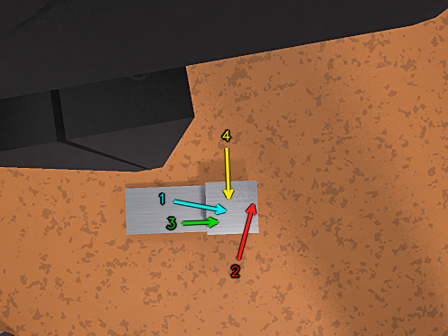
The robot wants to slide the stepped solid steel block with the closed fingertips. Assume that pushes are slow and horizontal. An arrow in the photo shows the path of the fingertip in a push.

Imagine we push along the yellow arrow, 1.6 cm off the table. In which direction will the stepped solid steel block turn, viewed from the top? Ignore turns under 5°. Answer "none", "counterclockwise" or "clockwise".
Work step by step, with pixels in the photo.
The push goes from (226, 148) to (228, 197).
In the photo, it goes mostly down.
The center of mass is at (210, 208).
The push's line passes right of the center of mass.
Pushing down, right of the center of mass, turns it clockwise.
Answer: clockwise
